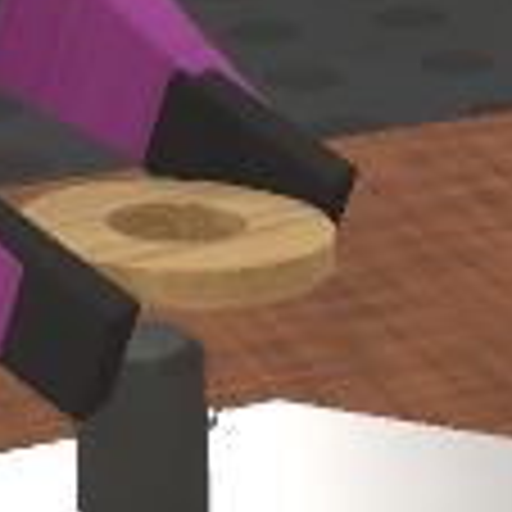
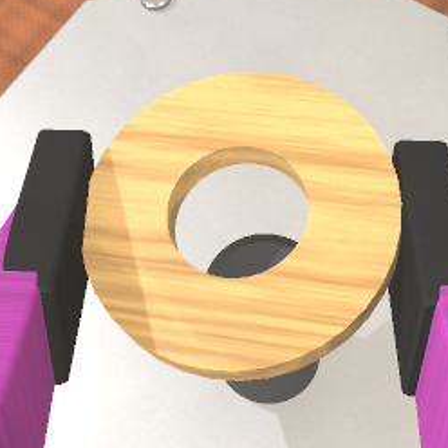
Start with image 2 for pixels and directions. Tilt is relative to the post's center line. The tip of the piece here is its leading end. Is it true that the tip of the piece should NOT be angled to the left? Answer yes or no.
no
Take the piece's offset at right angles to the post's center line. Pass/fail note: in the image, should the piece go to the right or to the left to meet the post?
To the right
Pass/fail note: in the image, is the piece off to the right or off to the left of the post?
Off to the left
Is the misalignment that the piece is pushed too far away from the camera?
Yes
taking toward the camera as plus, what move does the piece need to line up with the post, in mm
+5 mm
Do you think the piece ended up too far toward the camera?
No
